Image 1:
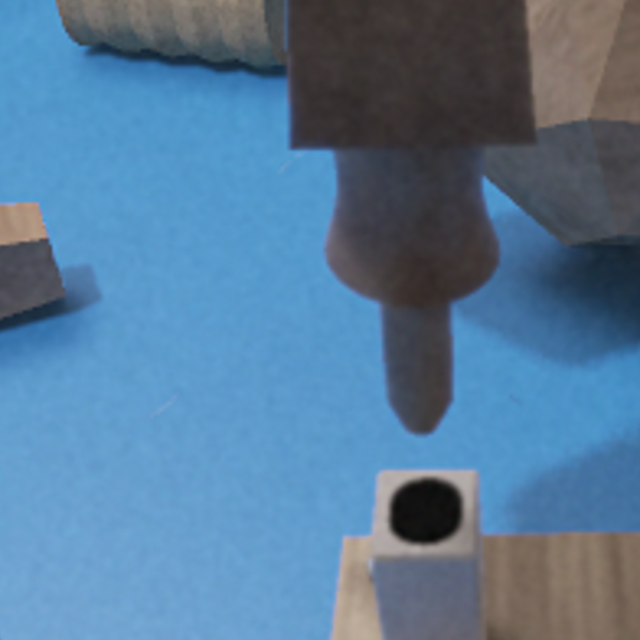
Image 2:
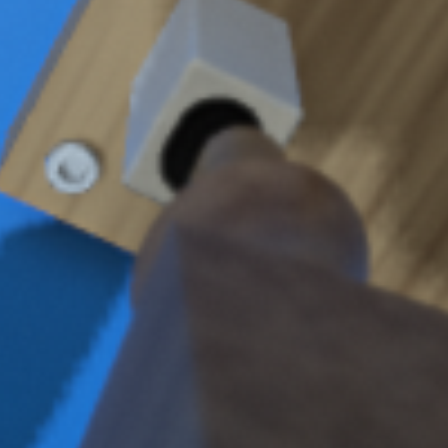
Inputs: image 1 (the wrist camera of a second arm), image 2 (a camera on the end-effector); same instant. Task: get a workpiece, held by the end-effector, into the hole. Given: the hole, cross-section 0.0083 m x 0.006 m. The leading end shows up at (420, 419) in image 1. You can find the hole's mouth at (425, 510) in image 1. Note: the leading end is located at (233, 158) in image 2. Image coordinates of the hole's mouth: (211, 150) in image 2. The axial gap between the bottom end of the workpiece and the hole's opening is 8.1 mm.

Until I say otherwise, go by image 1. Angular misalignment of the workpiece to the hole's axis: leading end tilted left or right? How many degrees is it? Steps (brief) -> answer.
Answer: Leading end at (420, 419)
30 mm back along its center line: (406, 99)
If it were straight, that would be at (389, 98)
The difference has a component of 16.5 px right
At about 14.11 px/mm, that's 16.5 / 14.11 = 1.2 mm
Its back end leans asin(1.2 / 30) = 2° that way, so its leading end points left
Answer: 2° left

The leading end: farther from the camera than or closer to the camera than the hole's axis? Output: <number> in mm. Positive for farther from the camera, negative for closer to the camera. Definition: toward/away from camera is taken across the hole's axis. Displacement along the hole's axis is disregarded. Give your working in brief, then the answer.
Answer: Image 1: leading end at (420, 419), hole at (425, 510)
Image 2: leading end at (233, 158), hole at (211, 150)
Let g be the gap along the axis, d the offset away from image 1's camera, and s the offset to the right in image 1
s ≈ 0.3 mm
In image 1 it looks 8.0 mm out along the axis: 0.72 g + 0.69 d = 8.0
In image 2 it looks 0.6 mm out along the axis: 0.39 g - 0.85 d + 0.37 s = 0.6
Solving: g = 8.1 mm, d = 3.1 mm
Answer: 3.1

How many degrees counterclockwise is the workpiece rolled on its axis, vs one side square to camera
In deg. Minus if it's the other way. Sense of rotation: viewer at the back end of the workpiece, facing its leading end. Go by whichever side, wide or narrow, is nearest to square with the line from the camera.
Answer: 3

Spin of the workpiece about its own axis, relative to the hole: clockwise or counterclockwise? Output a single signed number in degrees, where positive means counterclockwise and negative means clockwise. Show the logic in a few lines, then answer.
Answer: Across its leading end, its midline runs from (402, 420) to (438, 418)
Matched to the hole, that would run from (402, 419) to (438, 420)
So it's rolled about 7° counterclockwise
Answer: 7
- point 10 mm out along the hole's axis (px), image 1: (417, 426)
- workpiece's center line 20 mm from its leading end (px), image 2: (252, 301)
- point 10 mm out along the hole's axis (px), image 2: (212, 207)
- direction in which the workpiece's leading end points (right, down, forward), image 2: [-0.05, -0.66, 0.75]
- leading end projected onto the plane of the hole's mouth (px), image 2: (231, 115)
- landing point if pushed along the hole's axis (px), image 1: (426, 486)

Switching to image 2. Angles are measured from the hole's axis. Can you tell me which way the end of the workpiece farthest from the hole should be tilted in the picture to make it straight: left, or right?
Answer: Left

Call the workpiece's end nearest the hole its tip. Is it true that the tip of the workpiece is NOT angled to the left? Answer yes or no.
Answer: no
